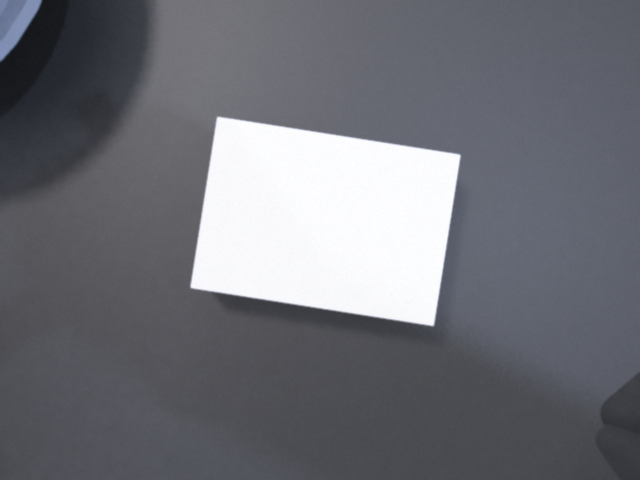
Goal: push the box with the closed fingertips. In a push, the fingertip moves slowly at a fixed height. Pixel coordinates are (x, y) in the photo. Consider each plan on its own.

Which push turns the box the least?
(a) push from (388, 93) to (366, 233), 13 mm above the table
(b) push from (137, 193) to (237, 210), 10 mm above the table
(b)
